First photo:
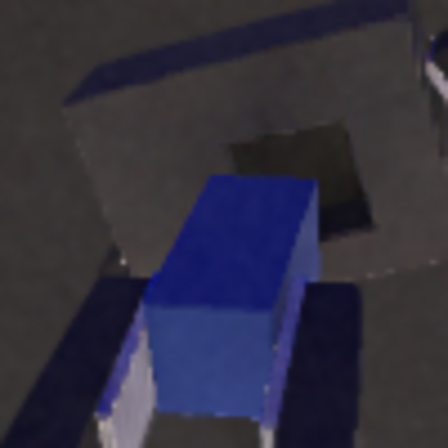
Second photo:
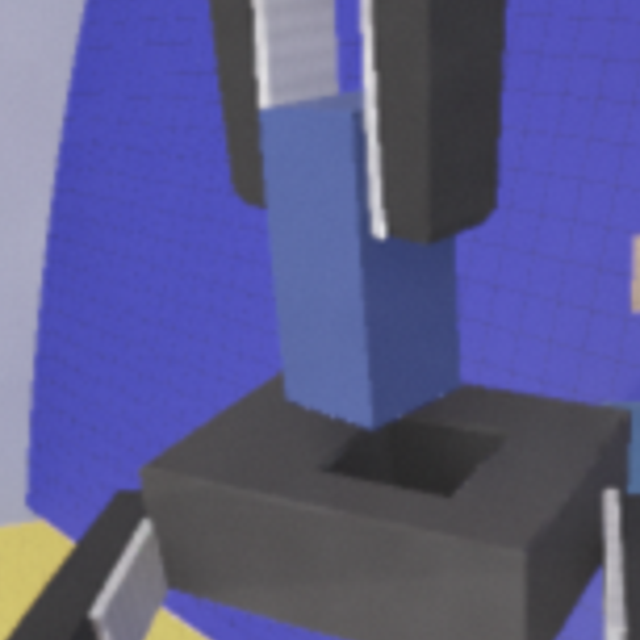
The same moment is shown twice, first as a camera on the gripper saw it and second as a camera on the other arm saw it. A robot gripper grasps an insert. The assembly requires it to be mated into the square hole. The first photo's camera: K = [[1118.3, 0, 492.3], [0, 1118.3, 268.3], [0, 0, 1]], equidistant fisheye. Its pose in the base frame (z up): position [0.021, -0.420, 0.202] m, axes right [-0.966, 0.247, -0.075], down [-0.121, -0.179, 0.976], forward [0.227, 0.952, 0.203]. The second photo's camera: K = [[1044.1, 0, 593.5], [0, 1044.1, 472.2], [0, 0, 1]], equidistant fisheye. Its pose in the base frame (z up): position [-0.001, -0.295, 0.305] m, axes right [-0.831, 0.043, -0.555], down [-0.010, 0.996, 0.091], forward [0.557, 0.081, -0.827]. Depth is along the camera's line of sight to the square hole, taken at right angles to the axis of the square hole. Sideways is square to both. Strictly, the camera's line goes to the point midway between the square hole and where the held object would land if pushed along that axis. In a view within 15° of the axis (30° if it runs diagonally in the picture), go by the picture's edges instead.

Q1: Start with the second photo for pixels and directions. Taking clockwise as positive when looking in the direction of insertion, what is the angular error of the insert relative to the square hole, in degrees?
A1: 16°
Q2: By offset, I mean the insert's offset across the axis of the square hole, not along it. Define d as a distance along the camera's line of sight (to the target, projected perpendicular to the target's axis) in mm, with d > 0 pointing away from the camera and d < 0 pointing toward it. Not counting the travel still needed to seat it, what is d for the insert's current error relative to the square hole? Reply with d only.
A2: 1.1
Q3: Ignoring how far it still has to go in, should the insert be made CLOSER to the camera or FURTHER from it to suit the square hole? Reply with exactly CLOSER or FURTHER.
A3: CLOSER
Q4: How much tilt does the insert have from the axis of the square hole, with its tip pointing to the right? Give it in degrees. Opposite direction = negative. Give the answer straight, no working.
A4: 1
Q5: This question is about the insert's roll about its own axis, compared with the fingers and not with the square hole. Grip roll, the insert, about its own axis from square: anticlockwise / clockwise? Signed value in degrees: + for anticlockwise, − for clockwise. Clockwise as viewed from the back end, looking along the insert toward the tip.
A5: 0
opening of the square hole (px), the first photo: [301, 188]
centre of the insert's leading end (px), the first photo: [266, 224]
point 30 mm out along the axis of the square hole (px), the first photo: [265, 309]
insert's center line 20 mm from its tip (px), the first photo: [233, 306]
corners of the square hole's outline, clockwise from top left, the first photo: [228, 149], [341, 122], [373, 226], [264, 250]
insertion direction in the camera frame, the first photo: [-0.02, -0.49, 0.87]
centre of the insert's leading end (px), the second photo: [373, 395]
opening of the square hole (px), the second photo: [415, 449]
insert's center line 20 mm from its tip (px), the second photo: [360, 211]
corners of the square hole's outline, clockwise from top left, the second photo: [320, 468], [387, 411], [506, 432], [447, 494]
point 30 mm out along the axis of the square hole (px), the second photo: [404, 175]
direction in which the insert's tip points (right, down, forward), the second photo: [-0.01, 0.89, 0.46]
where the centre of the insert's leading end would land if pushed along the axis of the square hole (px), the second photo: [377, 447]
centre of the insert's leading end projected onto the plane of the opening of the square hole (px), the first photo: [273, 202]
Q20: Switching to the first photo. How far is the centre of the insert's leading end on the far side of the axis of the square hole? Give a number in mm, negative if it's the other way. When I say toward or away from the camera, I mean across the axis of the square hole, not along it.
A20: 3.2
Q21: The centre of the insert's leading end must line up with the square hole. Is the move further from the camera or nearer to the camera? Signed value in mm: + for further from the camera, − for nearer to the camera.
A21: -3.2
